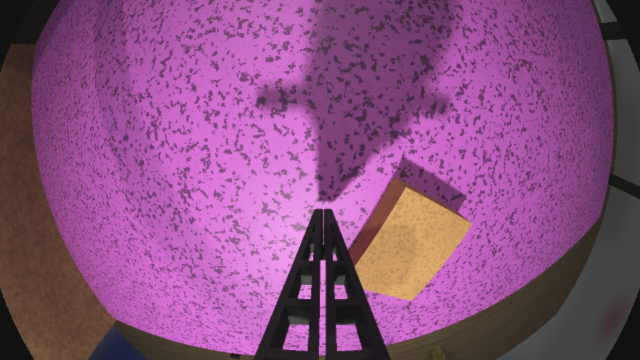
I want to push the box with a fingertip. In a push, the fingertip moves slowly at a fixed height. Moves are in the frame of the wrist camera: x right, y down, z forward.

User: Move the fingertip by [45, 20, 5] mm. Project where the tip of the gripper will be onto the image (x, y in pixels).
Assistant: [385, 239]

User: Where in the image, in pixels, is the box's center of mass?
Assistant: [406, 247]

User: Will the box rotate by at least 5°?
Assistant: No

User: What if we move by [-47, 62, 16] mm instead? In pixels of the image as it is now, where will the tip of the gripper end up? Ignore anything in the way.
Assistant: [265, 284]

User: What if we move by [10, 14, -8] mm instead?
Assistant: [338, 238]

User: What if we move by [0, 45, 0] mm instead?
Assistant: [322, 277]

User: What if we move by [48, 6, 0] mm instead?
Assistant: [392, 221]
